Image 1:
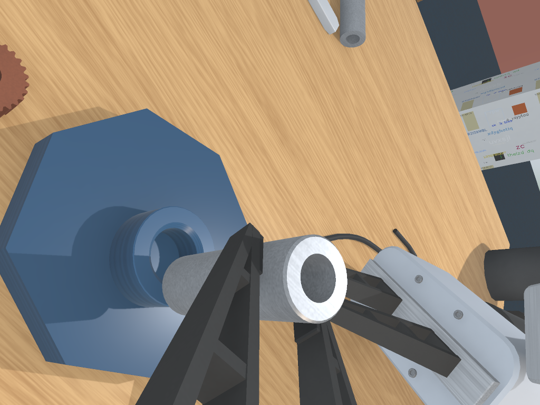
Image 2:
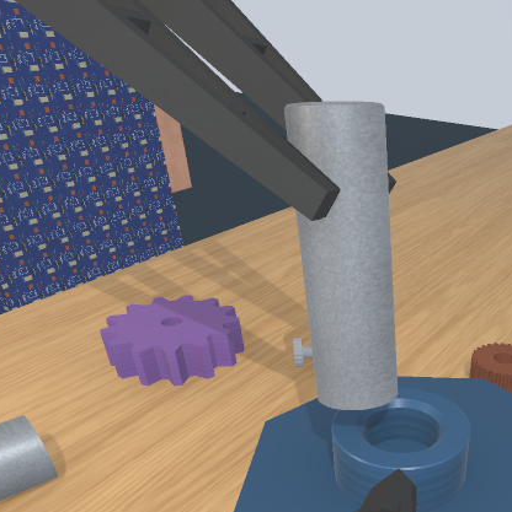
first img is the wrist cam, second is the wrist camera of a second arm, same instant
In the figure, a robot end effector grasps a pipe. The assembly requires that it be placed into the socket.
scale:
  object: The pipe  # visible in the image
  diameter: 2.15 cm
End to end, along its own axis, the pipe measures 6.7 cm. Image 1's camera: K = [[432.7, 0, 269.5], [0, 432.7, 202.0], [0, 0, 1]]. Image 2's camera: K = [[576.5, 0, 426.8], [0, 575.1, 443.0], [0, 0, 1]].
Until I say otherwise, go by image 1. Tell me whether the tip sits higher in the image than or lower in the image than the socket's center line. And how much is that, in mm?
Lower, 11.5 mm

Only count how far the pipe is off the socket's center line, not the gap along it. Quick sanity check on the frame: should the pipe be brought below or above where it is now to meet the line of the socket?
Above

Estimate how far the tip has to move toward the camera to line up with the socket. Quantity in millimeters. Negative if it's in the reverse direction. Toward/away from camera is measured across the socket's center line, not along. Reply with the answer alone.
-3.5

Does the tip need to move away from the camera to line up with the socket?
Yes

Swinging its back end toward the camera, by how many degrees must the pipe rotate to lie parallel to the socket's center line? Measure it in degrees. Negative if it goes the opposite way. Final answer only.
-11

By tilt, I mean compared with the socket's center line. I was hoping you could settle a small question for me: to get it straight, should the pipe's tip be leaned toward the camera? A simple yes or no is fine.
Yes
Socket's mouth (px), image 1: (178, 255)
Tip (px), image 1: (189, 285)
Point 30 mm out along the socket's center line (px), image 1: (231, 248)
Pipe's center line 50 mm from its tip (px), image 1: (274, 280)
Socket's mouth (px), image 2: (401, 423)
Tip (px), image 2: (357, 393)
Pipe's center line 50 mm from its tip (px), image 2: (341, 191)
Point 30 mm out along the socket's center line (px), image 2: (404, 327)
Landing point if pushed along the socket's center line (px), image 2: (358, 424)
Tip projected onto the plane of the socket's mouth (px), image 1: (172, 286)

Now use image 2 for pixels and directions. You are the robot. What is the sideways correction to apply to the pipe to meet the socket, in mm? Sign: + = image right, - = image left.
+12.0 mm

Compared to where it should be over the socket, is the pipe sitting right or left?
left
